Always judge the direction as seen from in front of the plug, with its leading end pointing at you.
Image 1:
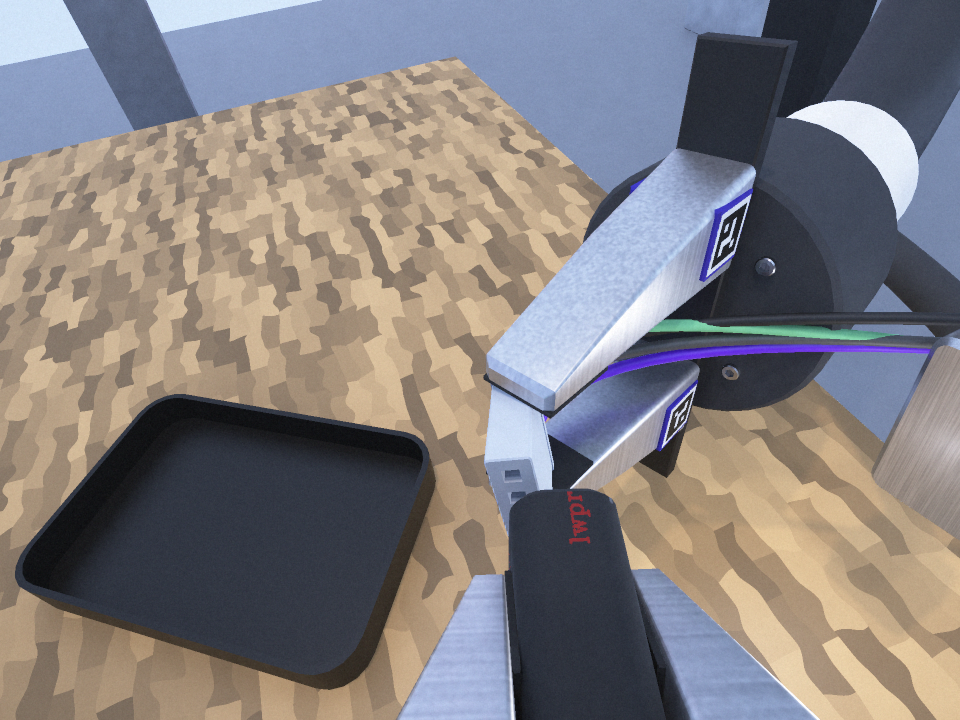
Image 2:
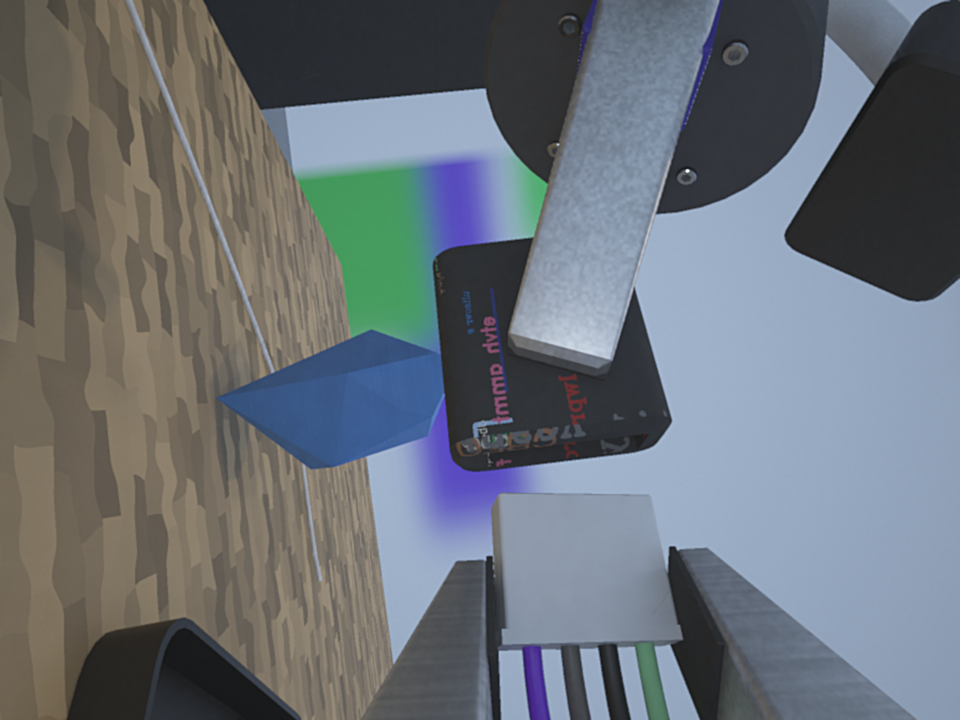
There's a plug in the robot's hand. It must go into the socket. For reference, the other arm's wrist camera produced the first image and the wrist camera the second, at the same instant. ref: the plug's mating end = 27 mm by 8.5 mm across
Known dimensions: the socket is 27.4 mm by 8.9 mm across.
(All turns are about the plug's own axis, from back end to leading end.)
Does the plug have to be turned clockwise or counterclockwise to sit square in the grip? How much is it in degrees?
11 deg clockwise
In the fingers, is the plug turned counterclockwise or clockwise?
counterclockwise
